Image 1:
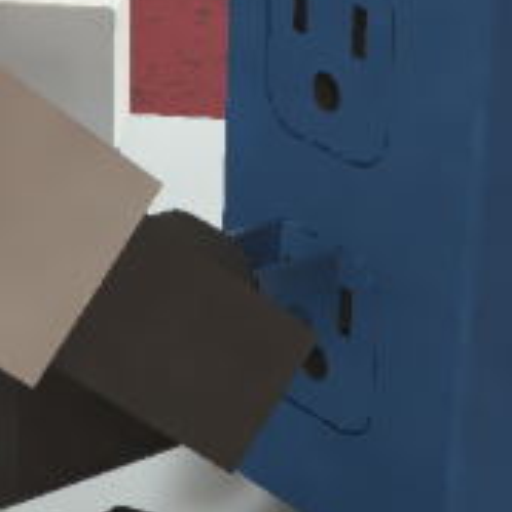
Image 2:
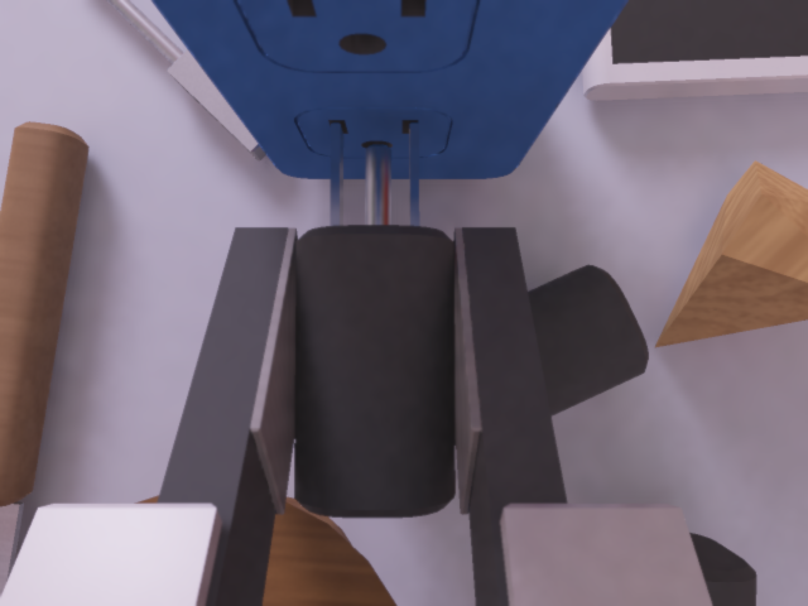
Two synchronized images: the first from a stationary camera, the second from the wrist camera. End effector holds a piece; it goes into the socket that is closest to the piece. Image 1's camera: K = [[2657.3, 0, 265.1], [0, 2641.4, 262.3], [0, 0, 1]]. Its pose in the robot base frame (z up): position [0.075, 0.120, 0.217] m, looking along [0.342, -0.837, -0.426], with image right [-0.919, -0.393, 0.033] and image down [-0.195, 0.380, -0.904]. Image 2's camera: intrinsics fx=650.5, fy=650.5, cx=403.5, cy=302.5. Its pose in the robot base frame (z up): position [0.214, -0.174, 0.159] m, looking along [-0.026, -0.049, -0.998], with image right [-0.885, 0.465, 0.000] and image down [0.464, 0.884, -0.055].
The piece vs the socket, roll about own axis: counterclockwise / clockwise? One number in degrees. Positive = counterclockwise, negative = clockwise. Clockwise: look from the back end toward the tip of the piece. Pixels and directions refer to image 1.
0
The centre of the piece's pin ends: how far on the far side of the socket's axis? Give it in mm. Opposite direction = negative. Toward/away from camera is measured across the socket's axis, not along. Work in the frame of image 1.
-5.0
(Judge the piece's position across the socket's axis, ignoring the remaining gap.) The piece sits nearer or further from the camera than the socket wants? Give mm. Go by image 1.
Nearer, 5.0 mm.
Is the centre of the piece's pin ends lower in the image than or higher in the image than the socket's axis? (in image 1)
Higher
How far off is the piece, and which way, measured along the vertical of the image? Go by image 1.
6.5 mm toward the top
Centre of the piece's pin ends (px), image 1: (305, 284)
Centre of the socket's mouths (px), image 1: (315, 327)
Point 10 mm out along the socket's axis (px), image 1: (263, 344)
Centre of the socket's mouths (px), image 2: (375, 136)
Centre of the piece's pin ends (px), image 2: (377, 137)
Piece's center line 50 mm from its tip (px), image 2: (376, 429)
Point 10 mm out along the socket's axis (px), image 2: (375, 189)
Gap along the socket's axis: 2.8 mm
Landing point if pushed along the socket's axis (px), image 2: (377, 121)
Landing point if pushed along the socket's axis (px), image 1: (320, 279)
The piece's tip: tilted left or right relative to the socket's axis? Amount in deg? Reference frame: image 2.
0 degrees
